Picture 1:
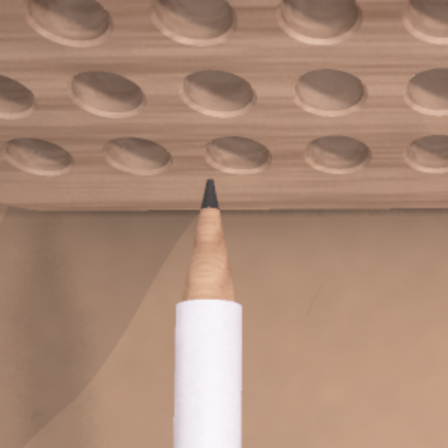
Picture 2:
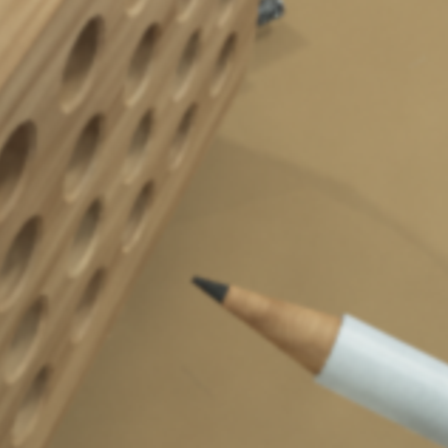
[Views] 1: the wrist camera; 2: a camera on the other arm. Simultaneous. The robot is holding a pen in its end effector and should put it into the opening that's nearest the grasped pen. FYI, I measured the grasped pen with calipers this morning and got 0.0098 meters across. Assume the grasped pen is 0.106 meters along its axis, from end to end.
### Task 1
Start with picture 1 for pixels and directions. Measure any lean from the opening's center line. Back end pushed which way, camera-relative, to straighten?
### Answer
Toward the camera.

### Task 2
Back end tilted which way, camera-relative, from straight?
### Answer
Away from the camera.

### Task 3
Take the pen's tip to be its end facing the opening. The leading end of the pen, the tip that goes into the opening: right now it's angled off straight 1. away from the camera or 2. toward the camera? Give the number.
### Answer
2

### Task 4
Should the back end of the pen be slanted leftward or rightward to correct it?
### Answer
It should be slanted leftward.

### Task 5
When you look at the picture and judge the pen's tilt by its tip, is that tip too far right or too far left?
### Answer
The tip is too far left.
